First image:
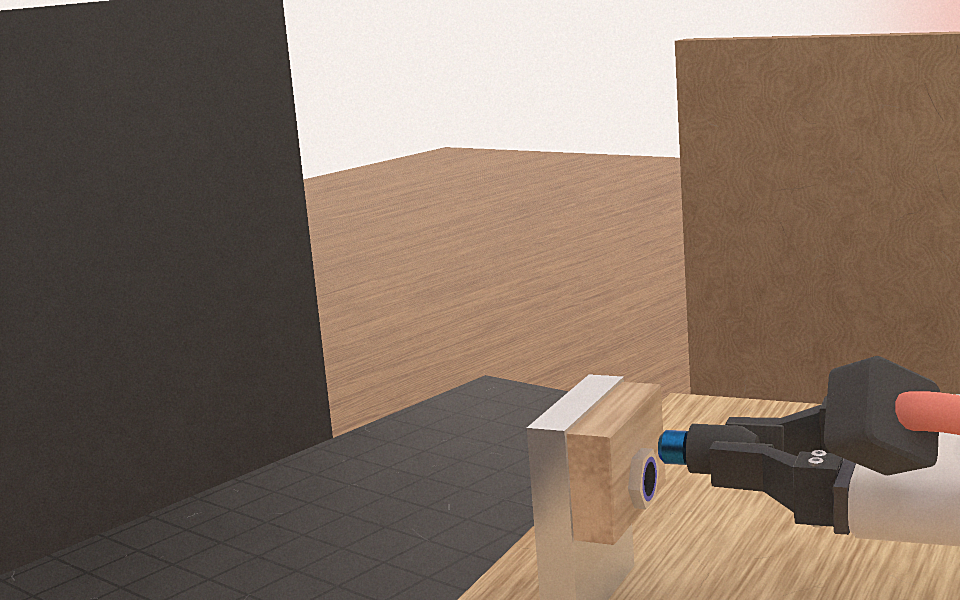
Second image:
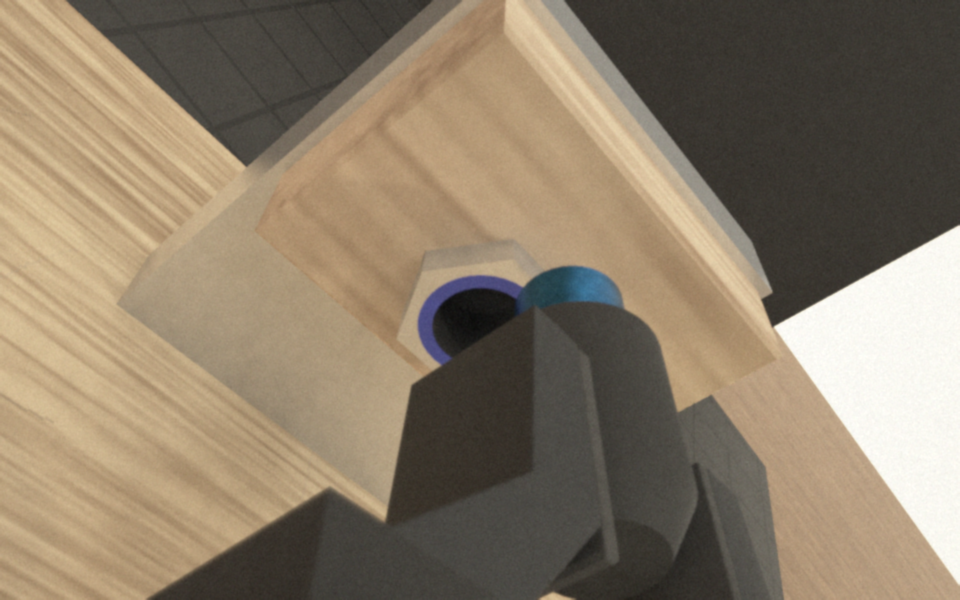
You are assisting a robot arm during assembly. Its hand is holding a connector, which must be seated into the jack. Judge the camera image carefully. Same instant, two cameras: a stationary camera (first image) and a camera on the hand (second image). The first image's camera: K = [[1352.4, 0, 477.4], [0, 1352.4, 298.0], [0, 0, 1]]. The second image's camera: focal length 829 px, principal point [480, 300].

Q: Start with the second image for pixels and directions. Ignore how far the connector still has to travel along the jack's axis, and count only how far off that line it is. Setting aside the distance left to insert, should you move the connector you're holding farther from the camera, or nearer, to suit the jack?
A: Farther

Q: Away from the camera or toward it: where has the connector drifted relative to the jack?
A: Toward it

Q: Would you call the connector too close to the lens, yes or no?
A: Yes

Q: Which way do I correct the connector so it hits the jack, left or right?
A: left

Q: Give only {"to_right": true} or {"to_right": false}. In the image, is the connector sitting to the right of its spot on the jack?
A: {"to_right": true}

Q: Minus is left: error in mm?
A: 12.5 mm

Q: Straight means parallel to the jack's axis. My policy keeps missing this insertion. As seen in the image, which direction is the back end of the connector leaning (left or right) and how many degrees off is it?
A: Right, 2 degrees

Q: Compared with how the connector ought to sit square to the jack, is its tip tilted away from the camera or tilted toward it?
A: Toward it

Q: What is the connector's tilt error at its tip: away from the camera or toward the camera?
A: The tip is off by 2° toward the camera.
